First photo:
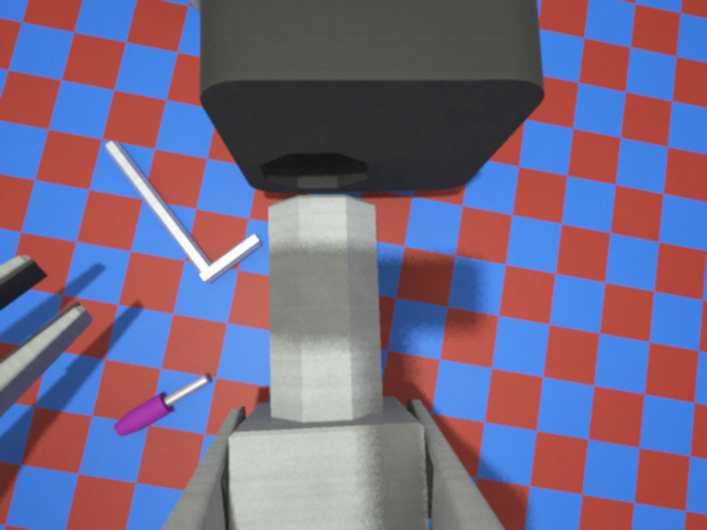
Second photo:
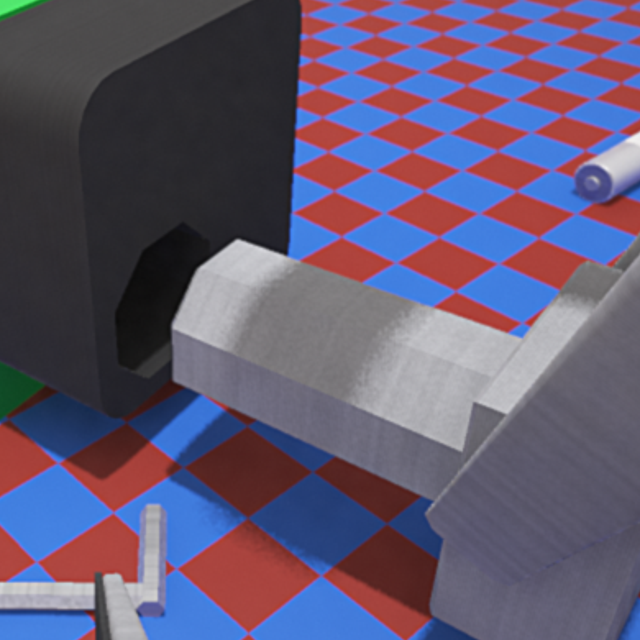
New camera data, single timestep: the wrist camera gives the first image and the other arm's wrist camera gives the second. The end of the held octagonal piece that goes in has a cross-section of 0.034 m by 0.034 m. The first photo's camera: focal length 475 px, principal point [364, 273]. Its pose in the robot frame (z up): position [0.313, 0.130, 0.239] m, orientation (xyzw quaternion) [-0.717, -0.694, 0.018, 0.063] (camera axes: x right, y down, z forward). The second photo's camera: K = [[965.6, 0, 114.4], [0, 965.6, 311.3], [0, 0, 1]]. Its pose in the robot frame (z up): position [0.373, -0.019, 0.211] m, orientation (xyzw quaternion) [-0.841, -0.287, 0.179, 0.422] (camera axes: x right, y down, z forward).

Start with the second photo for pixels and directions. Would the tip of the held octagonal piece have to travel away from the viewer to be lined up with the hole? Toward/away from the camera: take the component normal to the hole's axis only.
no
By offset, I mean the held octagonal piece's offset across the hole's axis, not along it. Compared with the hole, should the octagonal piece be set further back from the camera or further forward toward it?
Further forward
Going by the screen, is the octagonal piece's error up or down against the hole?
The error is up on the screen.
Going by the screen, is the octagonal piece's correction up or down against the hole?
The correction is down on the screen.
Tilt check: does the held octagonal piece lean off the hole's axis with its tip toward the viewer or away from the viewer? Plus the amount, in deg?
0°
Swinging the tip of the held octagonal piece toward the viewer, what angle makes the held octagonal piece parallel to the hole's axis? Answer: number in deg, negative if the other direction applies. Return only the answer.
0
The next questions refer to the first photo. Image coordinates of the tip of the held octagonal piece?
[322, 208]
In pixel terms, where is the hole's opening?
[316, 172]
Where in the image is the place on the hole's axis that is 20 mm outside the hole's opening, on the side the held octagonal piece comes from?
[317, 230]
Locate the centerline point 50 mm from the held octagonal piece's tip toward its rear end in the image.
[326, 359]
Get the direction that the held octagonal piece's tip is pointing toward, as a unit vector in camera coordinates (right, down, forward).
[-0.04, -0.99, 0.11]
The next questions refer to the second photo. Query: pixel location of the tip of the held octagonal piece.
[213, 316]
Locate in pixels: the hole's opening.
[165, 302]
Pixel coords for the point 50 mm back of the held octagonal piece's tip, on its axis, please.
[423, 401]
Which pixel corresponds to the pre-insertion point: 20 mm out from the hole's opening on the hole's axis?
[238, 331]
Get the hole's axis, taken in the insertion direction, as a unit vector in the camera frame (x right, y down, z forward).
[-0.77, -0.33, 0.54]
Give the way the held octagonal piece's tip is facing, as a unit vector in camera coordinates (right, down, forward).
[-0.77, -0.33, 0.54]
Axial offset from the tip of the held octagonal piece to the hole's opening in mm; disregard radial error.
12.3 mm
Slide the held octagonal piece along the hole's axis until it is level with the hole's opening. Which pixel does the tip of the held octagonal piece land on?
[169, 298]
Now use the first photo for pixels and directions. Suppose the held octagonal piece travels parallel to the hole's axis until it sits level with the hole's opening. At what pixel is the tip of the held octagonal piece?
[321, 172]
